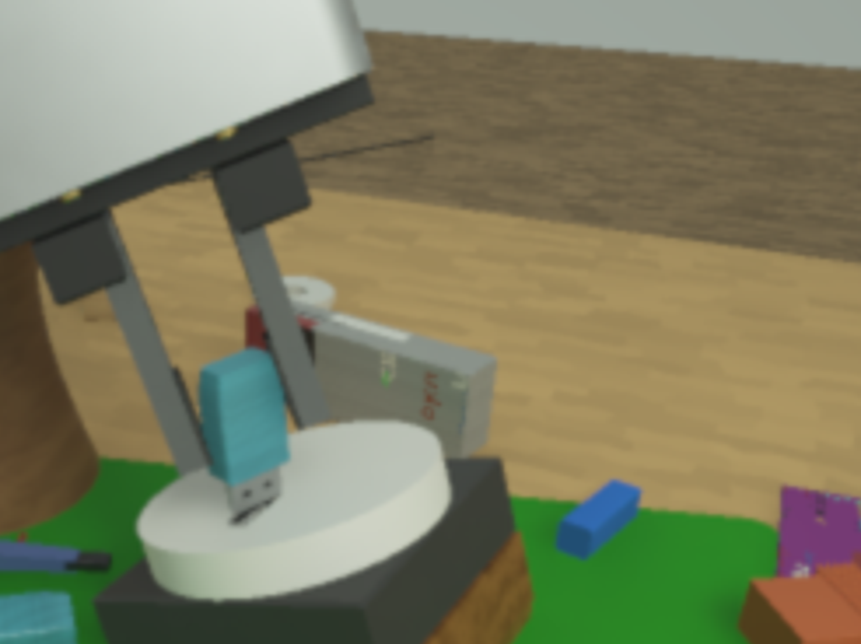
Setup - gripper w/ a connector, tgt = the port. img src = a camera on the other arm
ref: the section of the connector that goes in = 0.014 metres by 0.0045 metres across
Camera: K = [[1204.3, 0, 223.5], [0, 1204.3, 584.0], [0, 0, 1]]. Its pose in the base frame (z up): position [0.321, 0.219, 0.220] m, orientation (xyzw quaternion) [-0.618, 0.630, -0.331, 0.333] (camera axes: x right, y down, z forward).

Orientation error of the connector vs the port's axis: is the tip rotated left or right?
Left

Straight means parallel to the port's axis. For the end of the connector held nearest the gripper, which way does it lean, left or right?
right

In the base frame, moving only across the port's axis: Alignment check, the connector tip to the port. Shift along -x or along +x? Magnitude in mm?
Can't tell exactly from this view: somewhere between 8.0 mm -x and 3.0 mm +x. I'd look again from closer, or from another side.

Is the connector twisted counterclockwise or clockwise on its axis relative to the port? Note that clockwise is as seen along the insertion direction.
Clockwise

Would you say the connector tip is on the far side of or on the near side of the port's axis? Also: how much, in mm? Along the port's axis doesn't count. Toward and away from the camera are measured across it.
Hard to tell from this view: probably between 4.0 mm to the near side and 7.0 mm to the far side. I'd look again from closer, or from another side.

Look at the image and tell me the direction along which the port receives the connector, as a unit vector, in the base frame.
[-0.17, -0.27, -0.95]

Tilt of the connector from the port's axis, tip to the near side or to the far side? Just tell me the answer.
Far side

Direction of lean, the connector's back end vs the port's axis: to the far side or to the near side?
Near side

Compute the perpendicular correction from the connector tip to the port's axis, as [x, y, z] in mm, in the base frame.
[-2.9, 0.8, 0.3]

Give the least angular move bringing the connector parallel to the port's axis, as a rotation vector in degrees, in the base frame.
[-9, 8, -1]

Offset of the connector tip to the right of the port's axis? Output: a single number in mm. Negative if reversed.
+1.0

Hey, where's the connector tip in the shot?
[253, 501]

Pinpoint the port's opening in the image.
[252, 510]

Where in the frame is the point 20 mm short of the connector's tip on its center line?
[244, 424]

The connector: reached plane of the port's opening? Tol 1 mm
Yes

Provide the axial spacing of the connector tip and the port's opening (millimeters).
0.9

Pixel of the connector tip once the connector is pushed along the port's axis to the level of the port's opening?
[254, 505]
